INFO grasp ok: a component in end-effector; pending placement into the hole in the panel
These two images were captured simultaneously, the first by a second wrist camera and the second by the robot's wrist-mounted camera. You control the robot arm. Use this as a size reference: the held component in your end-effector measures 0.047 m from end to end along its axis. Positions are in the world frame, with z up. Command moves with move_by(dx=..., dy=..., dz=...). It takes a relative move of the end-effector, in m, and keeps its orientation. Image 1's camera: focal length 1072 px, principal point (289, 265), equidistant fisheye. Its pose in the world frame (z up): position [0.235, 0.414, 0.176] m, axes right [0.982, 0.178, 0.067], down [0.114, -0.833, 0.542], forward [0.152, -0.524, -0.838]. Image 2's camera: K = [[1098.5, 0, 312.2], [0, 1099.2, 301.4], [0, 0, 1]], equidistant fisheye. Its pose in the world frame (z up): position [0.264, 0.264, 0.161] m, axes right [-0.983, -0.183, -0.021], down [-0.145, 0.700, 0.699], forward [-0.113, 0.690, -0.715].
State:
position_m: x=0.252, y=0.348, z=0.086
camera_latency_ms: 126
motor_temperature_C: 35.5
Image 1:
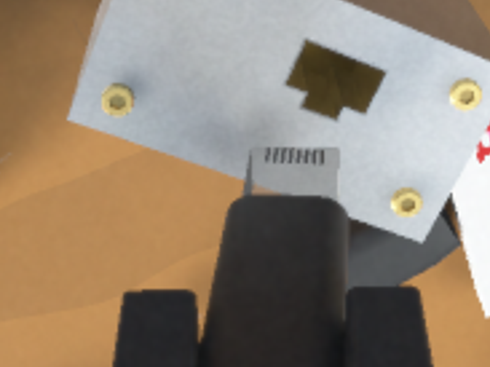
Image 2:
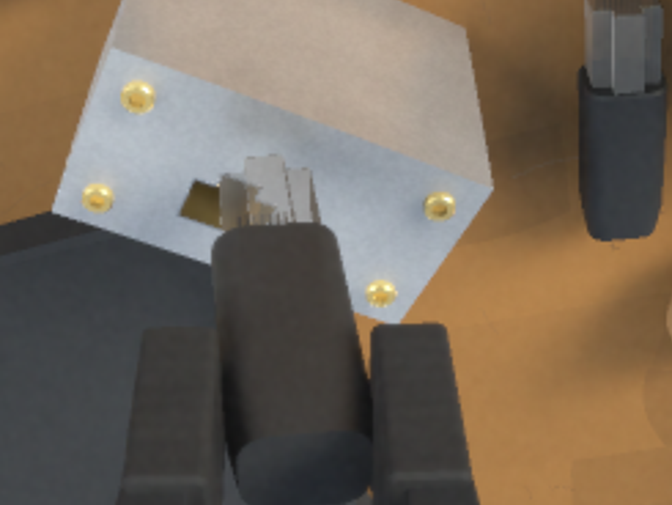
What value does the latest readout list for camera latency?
126 ms
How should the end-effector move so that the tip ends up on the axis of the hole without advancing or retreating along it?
move_by(dx=0.004, dy=0.011, dz=0.000)
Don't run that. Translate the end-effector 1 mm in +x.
move_by(dx=0.001, dy=0.000, dz=0.000)
